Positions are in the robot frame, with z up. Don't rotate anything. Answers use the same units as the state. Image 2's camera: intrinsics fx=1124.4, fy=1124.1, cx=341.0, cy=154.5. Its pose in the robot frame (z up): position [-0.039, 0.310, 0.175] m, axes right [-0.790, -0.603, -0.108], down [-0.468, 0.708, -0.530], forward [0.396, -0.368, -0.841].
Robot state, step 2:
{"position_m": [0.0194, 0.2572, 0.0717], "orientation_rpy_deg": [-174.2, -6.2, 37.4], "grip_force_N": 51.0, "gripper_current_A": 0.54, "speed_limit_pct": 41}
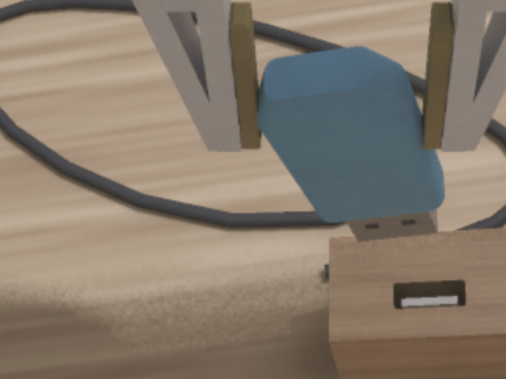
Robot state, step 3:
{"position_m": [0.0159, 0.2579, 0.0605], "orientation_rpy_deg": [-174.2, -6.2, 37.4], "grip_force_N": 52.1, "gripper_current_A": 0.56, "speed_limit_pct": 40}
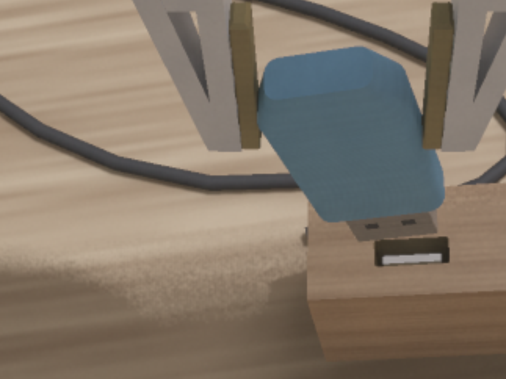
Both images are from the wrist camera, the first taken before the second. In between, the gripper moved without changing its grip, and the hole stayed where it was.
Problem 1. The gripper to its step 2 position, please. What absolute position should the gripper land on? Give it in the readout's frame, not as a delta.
[0.0194, 0.2572, 0.0717]
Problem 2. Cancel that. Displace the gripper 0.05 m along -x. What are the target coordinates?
[-0.0341, 0.2579, 0.0605]
